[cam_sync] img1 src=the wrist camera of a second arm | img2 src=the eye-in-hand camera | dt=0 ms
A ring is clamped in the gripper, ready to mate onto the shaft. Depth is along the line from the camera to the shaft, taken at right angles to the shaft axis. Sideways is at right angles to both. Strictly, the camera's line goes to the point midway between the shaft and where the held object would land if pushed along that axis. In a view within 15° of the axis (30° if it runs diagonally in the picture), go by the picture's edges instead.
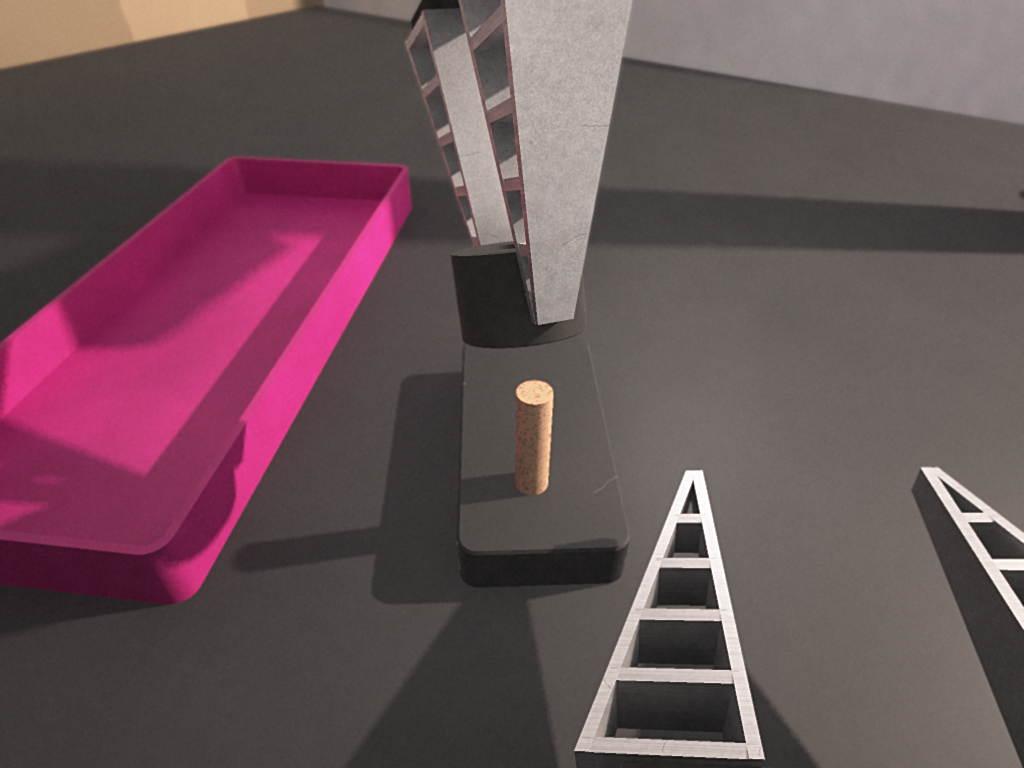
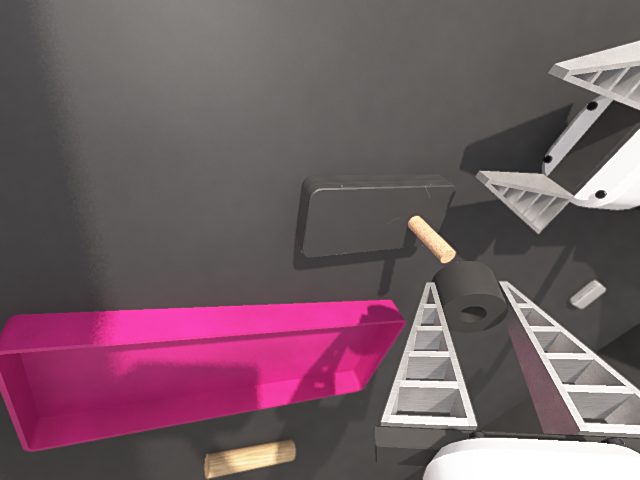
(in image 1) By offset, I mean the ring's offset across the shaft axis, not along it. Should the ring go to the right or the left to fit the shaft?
It should go to the right.
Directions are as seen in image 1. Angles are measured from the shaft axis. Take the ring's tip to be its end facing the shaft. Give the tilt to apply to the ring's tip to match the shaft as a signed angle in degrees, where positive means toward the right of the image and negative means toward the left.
-8°
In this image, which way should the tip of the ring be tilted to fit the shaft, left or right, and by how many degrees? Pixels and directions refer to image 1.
Left, 8 degrees
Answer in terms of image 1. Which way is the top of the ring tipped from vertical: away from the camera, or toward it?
away
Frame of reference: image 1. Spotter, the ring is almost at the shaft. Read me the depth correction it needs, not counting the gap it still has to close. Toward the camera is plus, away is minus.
+2.6 mm
